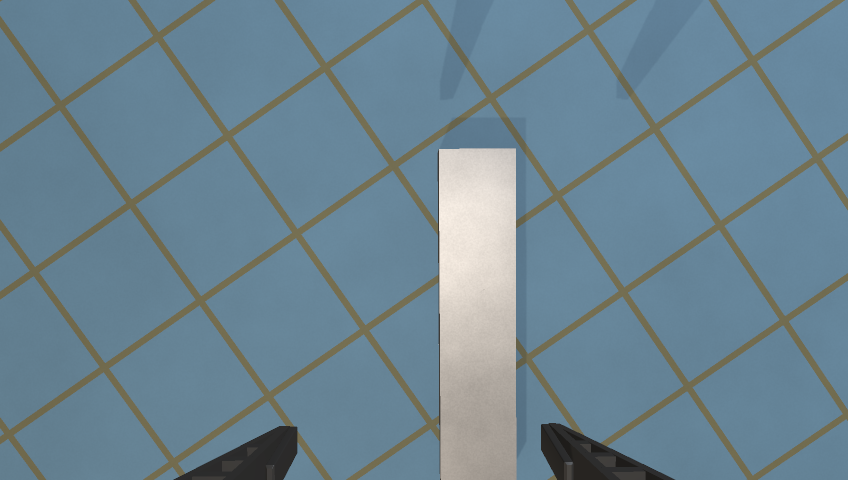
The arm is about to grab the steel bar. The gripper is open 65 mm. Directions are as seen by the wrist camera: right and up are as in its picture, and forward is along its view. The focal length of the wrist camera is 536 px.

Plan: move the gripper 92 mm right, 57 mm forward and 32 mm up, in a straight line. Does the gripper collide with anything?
No
